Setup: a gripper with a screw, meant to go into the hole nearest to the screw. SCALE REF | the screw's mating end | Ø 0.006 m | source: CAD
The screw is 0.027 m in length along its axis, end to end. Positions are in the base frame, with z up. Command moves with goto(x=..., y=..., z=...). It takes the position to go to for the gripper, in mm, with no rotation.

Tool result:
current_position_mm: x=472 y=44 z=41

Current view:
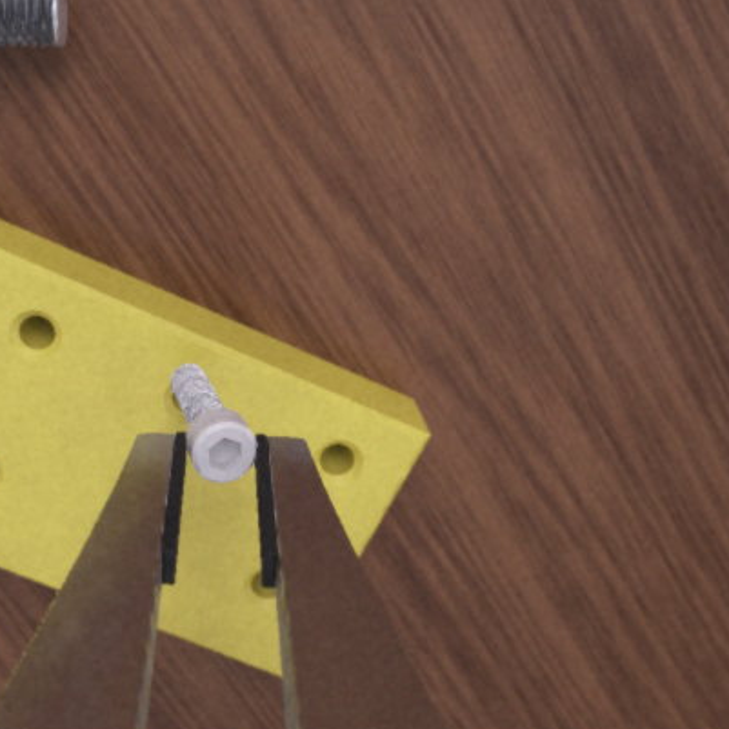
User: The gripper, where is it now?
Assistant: x=472 y=44 z=41
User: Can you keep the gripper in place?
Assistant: goto(x=472, y=44, z=41)
